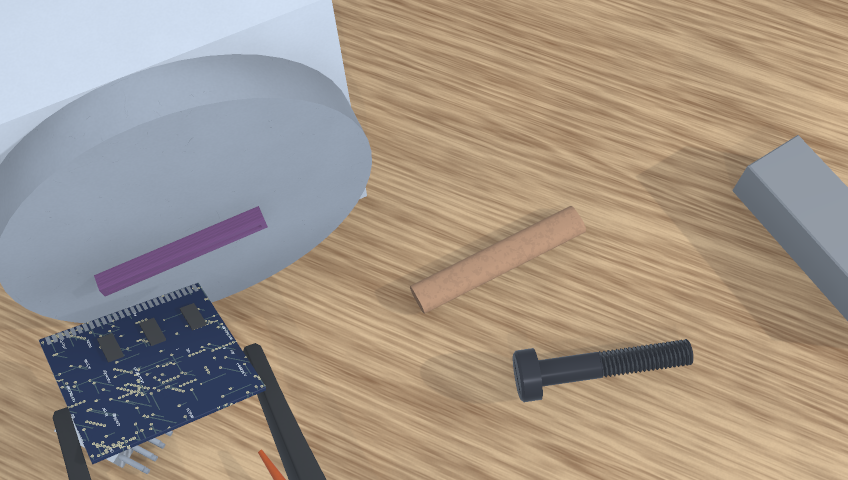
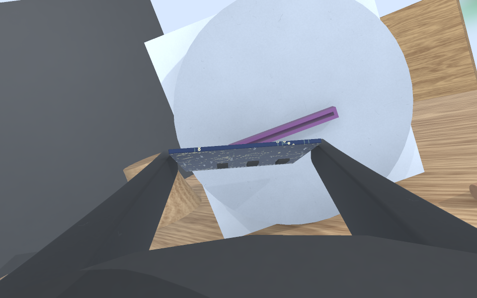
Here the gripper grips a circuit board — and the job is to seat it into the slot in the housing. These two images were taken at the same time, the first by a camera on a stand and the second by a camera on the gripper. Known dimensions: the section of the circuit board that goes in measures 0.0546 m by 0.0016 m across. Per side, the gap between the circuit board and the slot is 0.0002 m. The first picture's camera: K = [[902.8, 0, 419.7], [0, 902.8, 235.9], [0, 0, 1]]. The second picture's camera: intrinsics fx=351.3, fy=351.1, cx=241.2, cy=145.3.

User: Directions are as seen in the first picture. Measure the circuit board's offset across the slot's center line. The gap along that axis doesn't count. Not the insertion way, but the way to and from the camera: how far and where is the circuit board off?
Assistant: 11.7 mm too far from the camera
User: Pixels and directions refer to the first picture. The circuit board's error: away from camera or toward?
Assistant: Away from the camera.
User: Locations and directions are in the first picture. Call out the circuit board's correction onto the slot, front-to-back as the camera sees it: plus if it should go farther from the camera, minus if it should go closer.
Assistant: -11.7 mm
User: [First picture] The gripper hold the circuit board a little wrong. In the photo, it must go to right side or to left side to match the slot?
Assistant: Right side
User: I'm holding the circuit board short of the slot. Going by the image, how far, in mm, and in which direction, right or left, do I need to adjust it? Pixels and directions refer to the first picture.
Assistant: 25.3 mm, right
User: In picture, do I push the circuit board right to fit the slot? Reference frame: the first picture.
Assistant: Yes
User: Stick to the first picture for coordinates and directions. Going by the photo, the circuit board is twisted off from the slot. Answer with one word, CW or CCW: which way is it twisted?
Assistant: CW
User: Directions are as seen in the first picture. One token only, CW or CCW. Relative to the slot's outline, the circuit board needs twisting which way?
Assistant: CCW
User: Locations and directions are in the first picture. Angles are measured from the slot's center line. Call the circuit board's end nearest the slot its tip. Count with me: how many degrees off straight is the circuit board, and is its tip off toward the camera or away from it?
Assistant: 20 degrees, away from the camera.
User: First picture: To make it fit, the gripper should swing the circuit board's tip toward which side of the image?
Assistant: Right
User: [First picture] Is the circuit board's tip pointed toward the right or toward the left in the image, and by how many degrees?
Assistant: Toward the left, 7°
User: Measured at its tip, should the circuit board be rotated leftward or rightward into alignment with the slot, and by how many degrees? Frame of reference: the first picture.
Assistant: Rightward, 7°
